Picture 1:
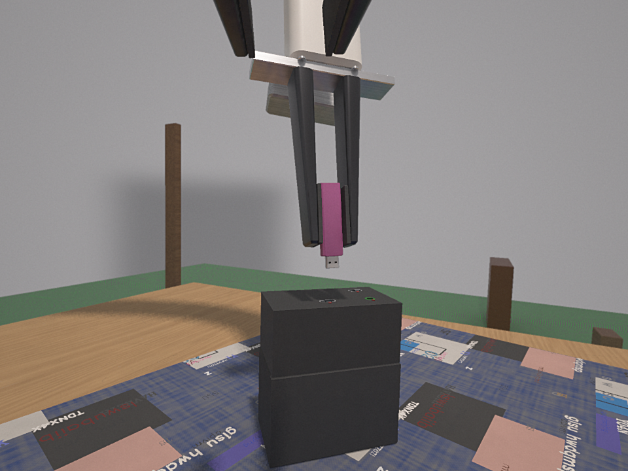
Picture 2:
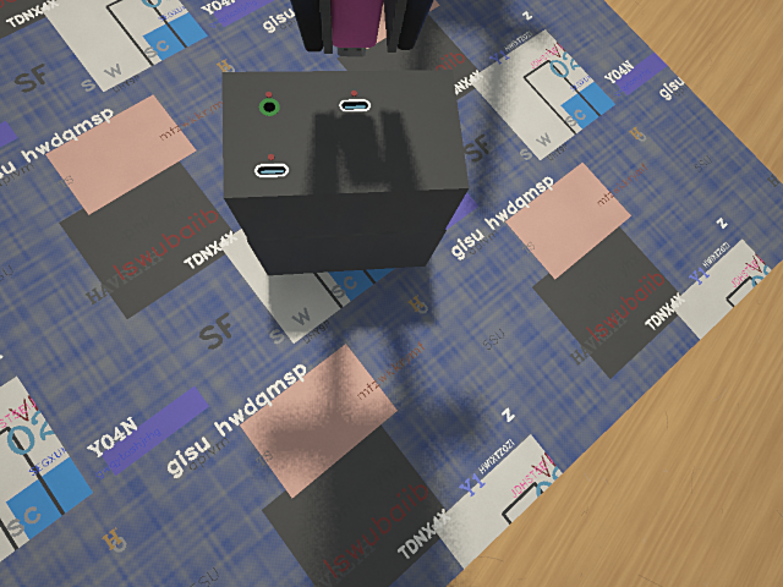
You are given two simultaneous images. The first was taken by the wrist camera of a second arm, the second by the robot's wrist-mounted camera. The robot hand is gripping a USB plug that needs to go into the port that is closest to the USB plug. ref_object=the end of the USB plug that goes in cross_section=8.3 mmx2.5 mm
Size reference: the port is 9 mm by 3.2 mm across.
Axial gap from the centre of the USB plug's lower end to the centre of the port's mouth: 20.0 mm
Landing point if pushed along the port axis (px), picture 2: [350, 98]
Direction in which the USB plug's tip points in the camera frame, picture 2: [-0.14, 0.13, 0.98]
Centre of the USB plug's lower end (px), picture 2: [351, 53]
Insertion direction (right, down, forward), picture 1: [-0.03, 1.00, 0.07]
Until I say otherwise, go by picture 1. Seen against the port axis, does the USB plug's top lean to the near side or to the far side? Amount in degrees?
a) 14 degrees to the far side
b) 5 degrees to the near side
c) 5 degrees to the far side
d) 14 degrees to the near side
c
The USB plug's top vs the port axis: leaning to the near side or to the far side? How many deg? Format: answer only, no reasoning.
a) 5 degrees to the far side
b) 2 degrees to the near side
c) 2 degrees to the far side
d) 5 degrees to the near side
a
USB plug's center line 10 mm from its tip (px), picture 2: [353, 28]
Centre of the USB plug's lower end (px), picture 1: [332, 268]
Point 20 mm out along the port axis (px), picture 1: [328, 267]
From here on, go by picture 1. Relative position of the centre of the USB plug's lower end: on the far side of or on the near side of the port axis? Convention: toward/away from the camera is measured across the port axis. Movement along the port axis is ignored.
Near side
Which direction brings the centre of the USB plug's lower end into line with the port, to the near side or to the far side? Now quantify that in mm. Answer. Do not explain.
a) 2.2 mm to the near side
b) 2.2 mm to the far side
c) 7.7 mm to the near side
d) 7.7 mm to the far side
b
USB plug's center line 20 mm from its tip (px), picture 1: [330, 233]
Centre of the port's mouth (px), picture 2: [355, 105]
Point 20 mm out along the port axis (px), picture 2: [356, 61]
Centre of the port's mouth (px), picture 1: [327, 301]
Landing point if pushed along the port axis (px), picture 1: [331, 302]
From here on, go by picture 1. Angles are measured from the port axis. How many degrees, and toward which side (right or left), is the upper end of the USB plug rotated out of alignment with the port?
4° to the left
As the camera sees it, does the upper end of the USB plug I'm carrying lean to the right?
No
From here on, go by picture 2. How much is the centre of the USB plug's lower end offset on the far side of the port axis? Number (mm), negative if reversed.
+2.7
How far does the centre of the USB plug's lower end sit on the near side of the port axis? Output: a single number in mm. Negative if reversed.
-2.7
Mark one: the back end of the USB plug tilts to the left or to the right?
right
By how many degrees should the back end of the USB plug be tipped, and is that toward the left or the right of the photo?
3°, toward the left.
